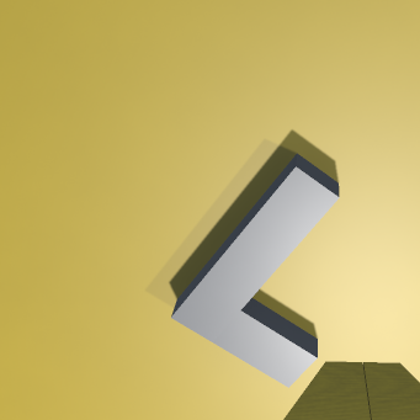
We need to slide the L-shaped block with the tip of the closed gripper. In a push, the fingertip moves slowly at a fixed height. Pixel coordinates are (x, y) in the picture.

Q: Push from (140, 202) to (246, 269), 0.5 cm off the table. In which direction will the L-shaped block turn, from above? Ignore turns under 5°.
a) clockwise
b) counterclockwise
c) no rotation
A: c
